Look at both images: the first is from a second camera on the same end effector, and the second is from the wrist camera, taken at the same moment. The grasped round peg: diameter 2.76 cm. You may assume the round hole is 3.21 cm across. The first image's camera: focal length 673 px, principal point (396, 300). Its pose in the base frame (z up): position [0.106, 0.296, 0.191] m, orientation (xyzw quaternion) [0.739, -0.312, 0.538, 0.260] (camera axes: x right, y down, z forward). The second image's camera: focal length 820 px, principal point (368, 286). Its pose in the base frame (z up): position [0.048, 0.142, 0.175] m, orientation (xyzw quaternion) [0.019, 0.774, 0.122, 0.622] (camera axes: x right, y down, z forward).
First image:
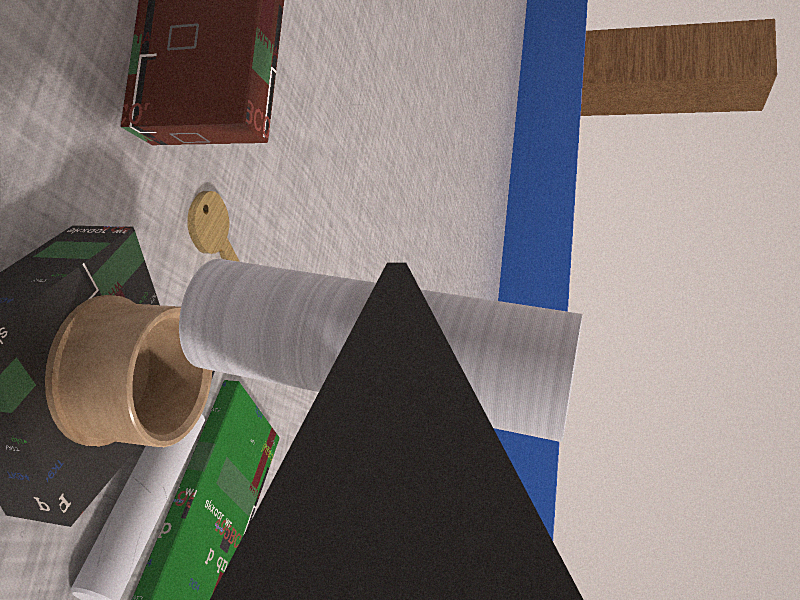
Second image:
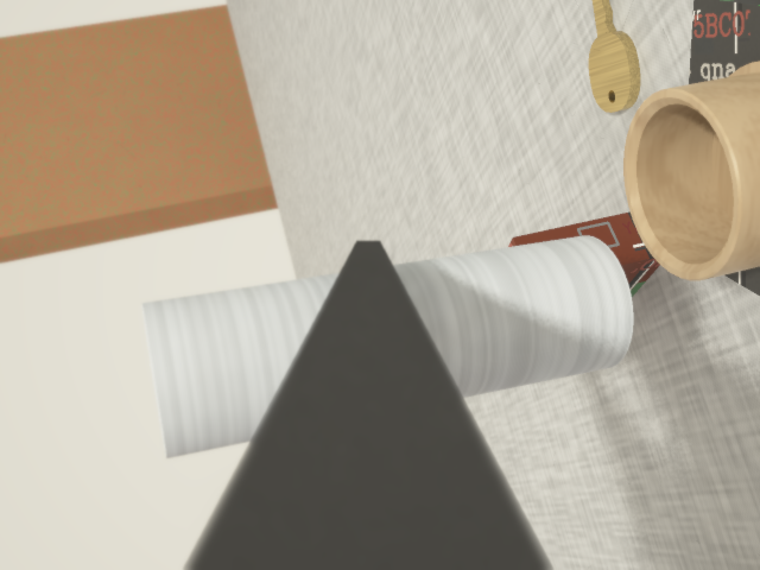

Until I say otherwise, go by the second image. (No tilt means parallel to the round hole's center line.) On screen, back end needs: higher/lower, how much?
Lower, 3°
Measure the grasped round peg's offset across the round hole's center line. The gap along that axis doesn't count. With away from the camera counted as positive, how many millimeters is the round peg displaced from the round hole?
10.0 mm
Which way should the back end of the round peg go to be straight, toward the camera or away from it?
Away from the camera, by 5°.
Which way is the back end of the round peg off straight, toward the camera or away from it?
Toward the camera, by 5°.
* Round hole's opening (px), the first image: (174, 376)
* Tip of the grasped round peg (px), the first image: (212, 313)
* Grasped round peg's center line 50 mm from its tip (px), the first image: (402, 347)
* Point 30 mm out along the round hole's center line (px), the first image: (273, 385)
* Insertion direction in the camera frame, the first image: [-0.96, -0.05, 0.29]
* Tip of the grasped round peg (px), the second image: (592, 302)
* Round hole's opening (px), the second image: (674, 186)
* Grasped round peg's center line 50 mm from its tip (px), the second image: (361, 343)
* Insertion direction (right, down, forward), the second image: [0.96, -0.21, 0.20]
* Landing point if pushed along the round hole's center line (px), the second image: (669, 283)
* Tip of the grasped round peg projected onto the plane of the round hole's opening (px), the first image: (151, 309)
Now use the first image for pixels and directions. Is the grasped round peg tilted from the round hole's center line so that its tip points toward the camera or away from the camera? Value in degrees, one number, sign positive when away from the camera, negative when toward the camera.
-1
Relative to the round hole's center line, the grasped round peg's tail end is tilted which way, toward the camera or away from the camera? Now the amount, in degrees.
Away, 1°
